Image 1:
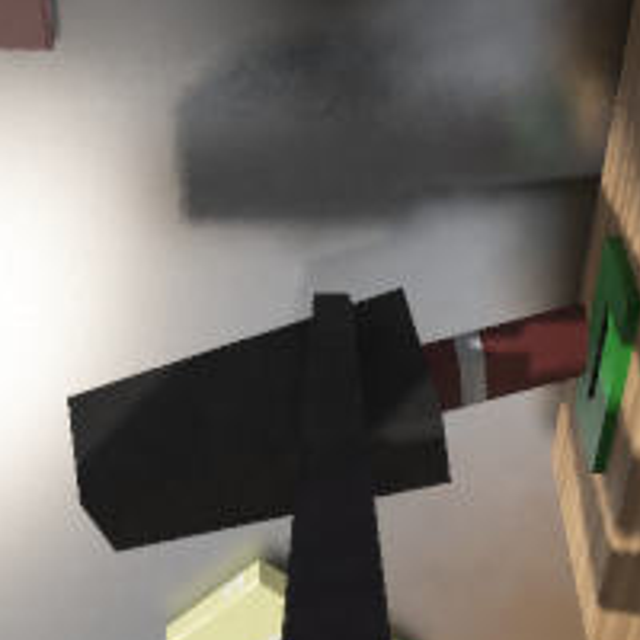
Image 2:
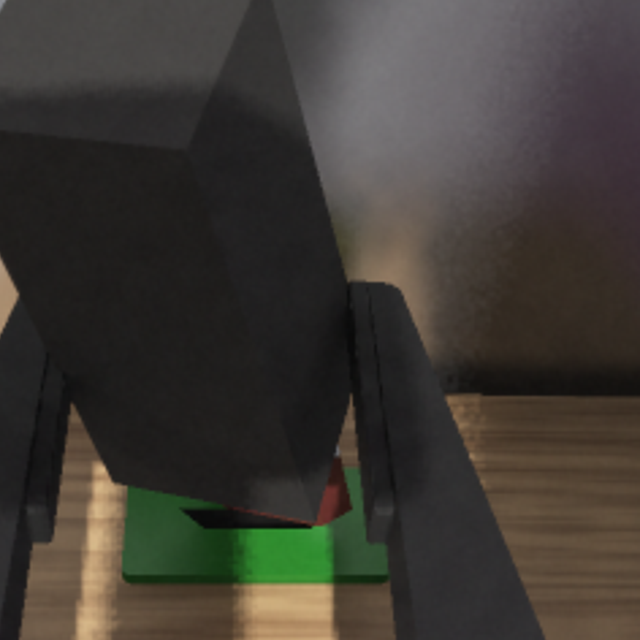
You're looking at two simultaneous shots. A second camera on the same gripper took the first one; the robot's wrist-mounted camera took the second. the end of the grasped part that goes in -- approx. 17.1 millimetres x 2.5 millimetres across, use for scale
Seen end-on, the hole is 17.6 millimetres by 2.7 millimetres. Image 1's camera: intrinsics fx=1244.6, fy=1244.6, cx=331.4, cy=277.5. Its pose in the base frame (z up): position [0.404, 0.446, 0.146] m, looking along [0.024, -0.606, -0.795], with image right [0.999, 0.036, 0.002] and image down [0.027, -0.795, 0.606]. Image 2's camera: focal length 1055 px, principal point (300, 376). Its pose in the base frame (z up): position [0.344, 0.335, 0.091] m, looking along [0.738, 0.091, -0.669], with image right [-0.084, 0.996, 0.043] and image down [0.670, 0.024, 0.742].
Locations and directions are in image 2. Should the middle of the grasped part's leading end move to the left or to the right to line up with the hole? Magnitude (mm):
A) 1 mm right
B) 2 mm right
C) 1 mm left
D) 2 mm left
D

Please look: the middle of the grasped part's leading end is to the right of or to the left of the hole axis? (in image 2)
right

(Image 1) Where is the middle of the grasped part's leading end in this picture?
(584, 344)

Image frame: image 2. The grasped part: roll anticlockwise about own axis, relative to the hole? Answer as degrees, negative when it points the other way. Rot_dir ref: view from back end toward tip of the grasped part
-18

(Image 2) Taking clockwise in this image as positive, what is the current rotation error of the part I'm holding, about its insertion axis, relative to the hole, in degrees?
+18°

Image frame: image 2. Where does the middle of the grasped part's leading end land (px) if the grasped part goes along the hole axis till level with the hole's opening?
(275, 518)

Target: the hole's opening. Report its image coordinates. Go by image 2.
(257, 519)

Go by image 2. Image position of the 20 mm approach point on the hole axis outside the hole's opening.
(265, 403)

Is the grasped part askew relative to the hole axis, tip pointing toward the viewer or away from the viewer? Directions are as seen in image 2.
away

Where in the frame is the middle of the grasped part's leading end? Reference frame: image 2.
(276, 507)

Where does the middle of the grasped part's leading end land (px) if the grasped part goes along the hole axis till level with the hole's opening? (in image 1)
(601, 344)

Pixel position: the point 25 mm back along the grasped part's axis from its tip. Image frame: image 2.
(233, 392)

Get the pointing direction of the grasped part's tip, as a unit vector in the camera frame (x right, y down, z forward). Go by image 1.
[0.97, -0.26, 0.02]

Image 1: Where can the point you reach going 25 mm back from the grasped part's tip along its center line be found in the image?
(397, 394)

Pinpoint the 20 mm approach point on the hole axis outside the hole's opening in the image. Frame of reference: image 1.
(445, 354)

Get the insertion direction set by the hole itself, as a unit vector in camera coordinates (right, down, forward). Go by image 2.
[-0.07, 0.67, 0.74]

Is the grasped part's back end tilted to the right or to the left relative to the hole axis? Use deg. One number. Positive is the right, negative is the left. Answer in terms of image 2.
-11

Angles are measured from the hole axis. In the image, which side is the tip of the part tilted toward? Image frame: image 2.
Right

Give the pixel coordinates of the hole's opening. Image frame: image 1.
(598, 357)
